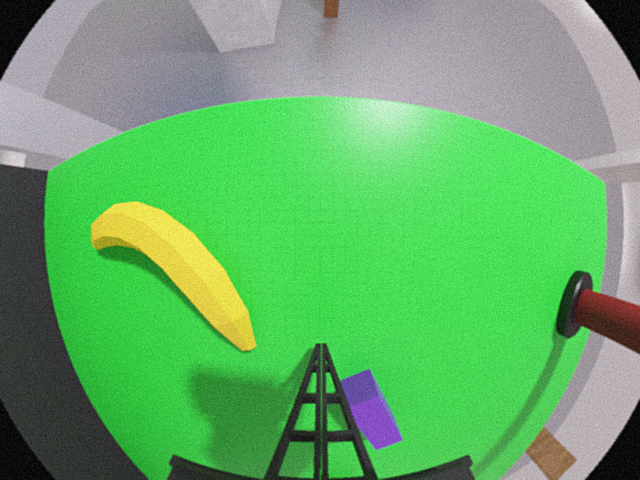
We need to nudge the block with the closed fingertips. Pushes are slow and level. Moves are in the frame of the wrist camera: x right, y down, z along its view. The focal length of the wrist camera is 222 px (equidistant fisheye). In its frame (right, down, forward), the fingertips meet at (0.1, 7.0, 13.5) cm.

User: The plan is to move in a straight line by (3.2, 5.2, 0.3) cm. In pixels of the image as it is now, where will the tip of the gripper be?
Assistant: (362, 398)

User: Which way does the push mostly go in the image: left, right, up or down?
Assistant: down

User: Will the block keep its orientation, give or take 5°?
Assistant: Yes
